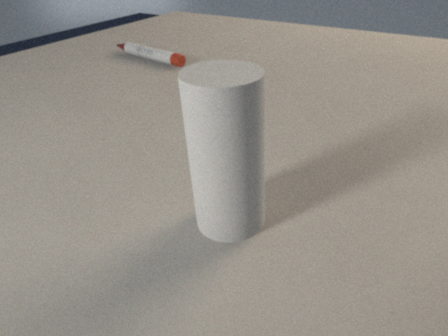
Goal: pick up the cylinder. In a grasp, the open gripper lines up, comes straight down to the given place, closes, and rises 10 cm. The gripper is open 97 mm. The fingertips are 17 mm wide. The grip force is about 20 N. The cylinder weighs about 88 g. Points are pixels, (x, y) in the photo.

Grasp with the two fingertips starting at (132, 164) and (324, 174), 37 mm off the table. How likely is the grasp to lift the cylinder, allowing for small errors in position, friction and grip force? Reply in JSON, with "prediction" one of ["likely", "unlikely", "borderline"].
{"prediction": "likely"}
